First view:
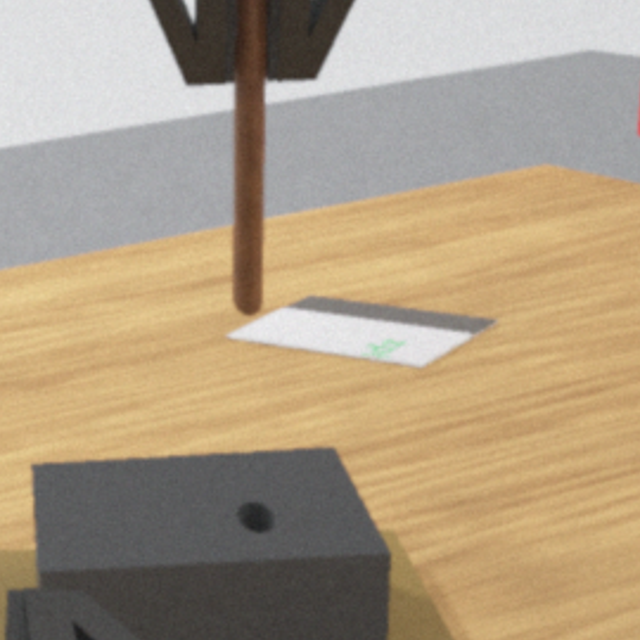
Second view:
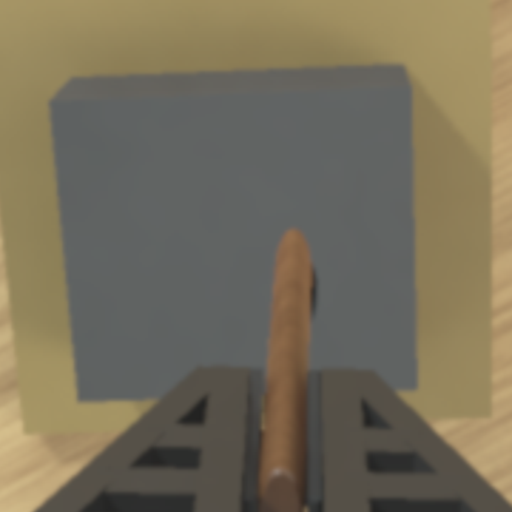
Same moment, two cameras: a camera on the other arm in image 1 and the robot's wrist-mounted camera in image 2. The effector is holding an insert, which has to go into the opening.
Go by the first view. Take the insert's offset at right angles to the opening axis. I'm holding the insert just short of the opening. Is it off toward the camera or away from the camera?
It's off away from the camera.
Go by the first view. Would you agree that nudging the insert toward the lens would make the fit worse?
No
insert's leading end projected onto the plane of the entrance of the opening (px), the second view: x=296, y=211
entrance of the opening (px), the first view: x=256, y=517
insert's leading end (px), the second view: x=293, y=270
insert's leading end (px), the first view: x=247, y=302
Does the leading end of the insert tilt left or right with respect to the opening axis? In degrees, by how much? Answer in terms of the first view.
0°
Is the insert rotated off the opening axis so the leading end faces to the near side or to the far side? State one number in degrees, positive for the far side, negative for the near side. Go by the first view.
+7
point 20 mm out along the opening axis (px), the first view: x=256, y=378
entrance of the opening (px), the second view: x=298, y=290
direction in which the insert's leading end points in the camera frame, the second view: [0.01, -0.44, 0.90]
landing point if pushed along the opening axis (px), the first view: x=247, y=489
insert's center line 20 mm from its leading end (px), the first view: x=249, y=160
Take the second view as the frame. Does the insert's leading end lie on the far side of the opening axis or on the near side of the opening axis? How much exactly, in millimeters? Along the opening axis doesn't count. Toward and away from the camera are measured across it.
10.5 mm to the near side
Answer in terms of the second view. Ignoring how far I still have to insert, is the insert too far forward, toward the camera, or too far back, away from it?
It's too far forward.
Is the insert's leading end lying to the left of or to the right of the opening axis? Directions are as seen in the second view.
left
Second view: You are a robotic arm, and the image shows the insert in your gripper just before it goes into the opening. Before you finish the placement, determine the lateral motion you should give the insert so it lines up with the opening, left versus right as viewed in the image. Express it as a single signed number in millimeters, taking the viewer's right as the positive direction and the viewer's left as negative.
+0.8 mm
